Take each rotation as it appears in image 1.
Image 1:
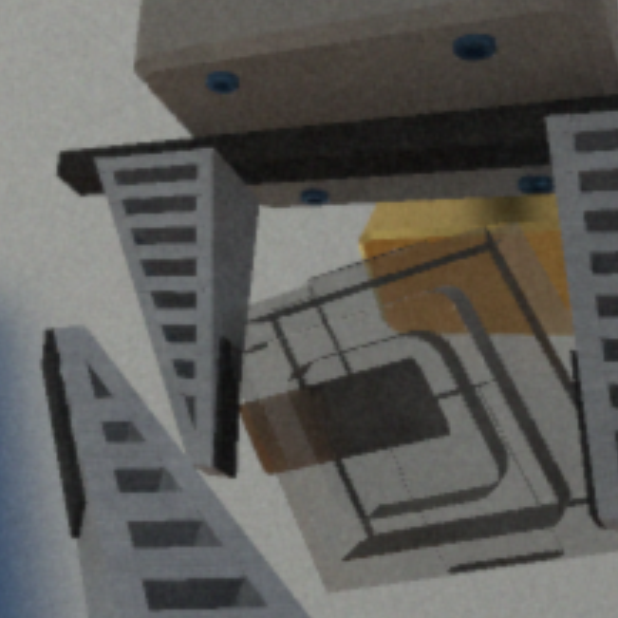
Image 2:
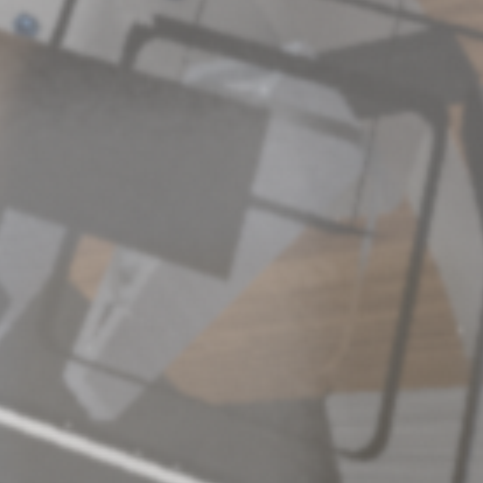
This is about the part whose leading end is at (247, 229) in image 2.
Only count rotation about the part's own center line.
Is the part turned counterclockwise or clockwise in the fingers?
counterclockwise
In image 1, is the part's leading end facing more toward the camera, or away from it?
toward
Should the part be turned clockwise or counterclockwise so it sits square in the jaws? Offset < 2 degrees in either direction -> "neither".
clockwise
